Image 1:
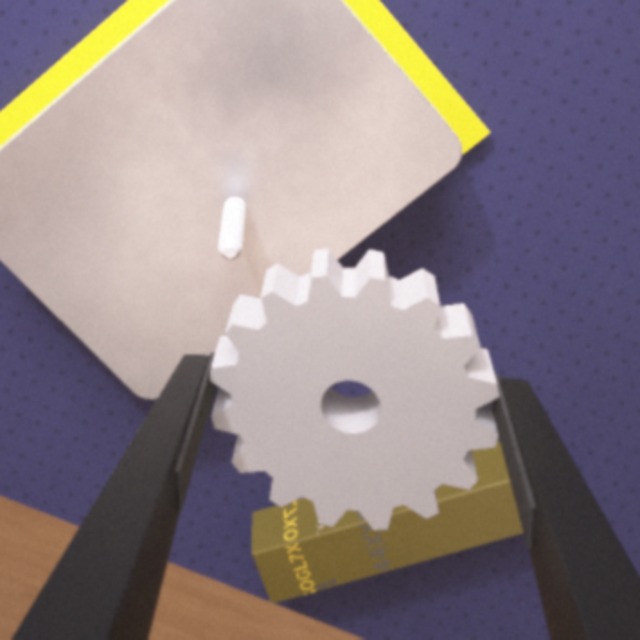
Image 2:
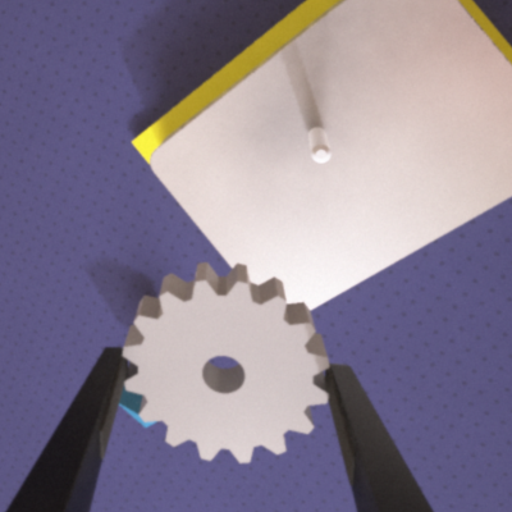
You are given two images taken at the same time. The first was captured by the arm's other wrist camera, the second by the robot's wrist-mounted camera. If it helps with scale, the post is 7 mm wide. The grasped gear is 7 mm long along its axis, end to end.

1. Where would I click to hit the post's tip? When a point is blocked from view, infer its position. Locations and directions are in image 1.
(230, 251)
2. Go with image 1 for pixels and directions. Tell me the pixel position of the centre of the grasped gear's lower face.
(351, 372)
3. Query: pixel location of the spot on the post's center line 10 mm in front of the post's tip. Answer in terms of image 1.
(227, 271)
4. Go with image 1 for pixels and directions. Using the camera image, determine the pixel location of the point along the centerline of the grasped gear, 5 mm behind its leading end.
(350, 395)
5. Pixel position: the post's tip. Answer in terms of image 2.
(321, 154)
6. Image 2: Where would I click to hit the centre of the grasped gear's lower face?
(223, 350)
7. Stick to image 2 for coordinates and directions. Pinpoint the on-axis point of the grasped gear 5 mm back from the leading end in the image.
(223, 366)
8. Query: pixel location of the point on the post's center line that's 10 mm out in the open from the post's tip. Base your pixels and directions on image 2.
(323, 163)
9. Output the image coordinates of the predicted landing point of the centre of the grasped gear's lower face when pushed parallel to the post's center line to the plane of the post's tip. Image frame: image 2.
(250, 209)
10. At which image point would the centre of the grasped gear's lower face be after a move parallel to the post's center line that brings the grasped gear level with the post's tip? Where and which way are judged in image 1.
(317, 172)
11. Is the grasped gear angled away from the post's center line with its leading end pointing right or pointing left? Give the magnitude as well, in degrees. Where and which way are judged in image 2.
left, 7°
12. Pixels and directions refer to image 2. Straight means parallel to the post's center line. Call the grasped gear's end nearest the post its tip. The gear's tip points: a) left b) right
a
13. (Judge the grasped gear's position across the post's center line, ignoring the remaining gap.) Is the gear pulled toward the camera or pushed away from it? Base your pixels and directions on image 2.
pushed
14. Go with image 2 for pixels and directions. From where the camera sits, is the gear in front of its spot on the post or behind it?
behind
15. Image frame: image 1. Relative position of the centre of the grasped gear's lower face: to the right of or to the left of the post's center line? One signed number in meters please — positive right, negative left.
+0.0251
